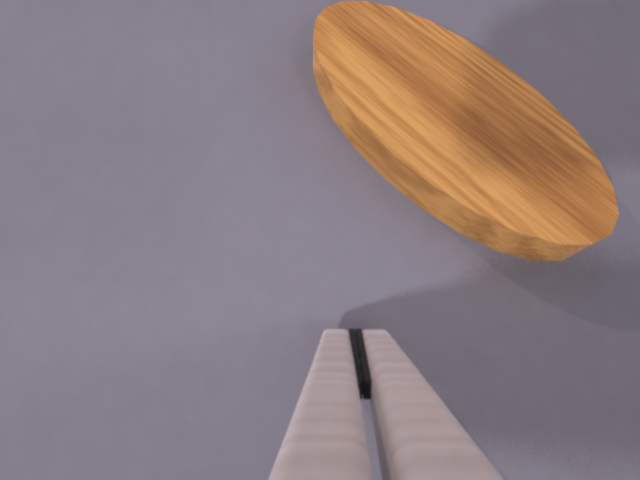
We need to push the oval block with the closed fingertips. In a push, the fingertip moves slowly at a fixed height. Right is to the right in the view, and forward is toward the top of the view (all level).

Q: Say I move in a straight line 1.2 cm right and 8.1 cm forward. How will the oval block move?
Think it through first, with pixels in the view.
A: The push goes from (354, 336) to (383, 86).
In the view, it goes mostly up.
The center of mass is at (444, 121). Projected to the push's height, it's at (442, 125).
The push's line passes left of the center of mass.
Pushing up, left of the center of mass, turns it clockwise.
Answer: It slides, and turns clockwise by about 30° (seen from above).

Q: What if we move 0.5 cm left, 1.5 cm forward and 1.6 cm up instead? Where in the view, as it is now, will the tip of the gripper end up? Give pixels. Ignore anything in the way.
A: (339, 259)

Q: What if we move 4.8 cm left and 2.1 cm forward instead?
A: (180, 257)
